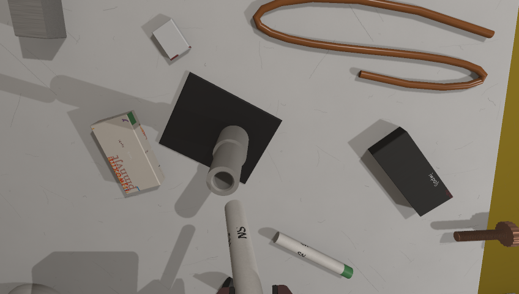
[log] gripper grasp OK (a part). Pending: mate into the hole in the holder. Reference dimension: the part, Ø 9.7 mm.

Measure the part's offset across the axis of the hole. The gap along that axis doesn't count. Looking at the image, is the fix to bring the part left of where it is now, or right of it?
The fix is to bring it left.
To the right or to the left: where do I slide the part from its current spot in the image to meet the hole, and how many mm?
To the left, 8.6 mm
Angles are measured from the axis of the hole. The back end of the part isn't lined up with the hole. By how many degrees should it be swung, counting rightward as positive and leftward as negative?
-11°
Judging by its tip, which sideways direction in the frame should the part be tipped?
Right
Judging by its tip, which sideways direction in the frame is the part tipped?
Left
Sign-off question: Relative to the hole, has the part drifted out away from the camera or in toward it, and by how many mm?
Out away from the camera, 7.1 mm
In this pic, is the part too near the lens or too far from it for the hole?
Too far
